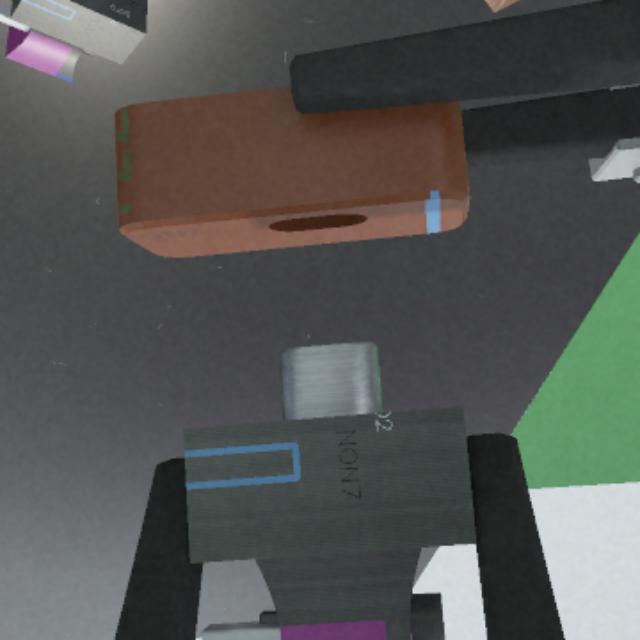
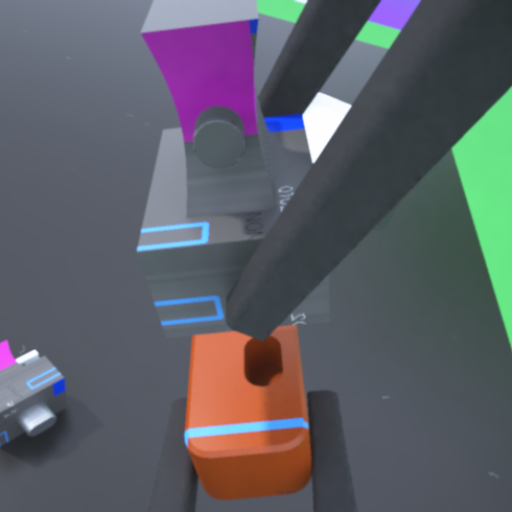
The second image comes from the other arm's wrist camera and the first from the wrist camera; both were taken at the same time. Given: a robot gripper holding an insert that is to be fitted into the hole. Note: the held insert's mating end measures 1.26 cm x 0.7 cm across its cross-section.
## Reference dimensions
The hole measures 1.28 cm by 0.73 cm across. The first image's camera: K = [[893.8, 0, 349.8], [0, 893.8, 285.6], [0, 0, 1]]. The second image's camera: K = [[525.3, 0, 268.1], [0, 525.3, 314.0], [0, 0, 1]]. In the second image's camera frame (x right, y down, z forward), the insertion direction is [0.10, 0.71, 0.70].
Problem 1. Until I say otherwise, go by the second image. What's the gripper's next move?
It's lined up and straight, so slide it straight in.

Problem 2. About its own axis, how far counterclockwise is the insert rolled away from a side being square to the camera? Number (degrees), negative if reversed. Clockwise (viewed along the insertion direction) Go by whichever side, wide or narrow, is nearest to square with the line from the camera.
-5
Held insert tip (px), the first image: (327, 347)
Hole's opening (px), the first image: (318, 223)
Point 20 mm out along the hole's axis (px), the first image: (329, 378)
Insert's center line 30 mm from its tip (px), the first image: (346, 593)
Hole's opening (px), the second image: (263, 359)
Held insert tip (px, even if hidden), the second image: (252, 297)
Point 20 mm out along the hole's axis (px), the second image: (249, 280)
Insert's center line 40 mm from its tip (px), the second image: (211, 45)
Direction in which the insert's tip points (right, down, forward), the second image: [0.10, 0.71, 0.70]
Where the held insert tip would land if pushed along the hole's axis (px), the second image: (262, 359)
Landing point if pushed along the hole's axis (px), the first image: (318, 223)
